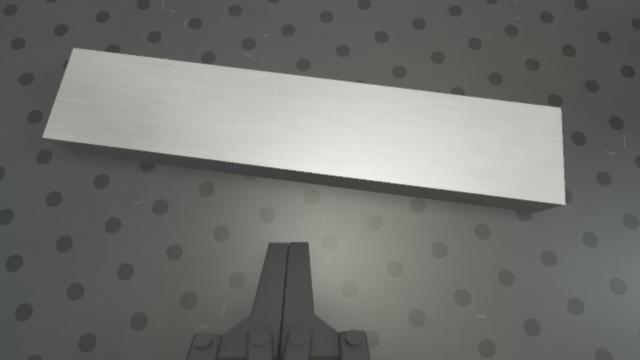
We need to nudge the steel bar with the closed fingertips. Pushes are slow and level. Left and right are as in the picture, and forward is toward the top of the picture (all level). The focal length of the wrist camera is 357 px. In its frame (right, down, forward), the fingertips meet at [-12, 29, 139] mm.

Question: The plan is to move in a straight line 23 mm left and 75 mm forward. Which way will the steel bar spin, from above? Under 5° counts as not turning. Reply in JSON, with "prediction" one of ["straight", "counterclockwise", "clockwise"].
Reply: {"prediction": "clockwise"}
